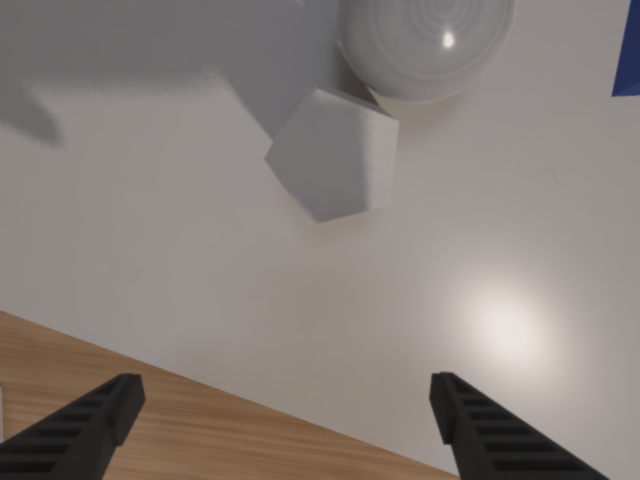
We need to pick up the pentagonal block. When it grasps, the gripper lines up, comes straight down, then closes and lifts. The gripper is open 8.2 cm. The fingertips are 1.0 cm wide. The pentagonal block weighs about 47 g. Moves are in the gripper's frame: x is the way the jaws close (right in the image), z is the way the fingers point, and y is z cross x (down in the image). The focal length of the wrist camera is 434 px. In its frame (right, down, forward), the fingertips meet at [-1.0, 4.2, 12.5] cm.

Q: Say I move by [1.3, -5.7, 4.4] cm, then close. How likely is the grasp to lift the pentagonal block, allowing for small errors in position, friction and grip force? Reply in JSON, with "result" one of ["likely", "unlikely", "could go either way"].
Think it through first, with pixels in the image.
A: Open fingertips: [204, 156] and [451, 155]
Their height above the table: 3.4 cm
Way in: clear.
The fingers overlap it by 1.0 cm from their tips.
Width at the pads: 4.0 cm
Once gripped, the pads press on it head-on.
Weight: about 47 g
Center of mass: [333, 148], 0.2 cm horizontally from the middle of where it's gripped
The pads can hold that.
Answer: {"result": "likely"}

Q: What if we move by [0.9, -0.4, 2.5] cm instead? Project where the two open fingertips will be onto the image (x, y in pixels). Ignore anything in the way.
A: [195, 327] and [439, 326]
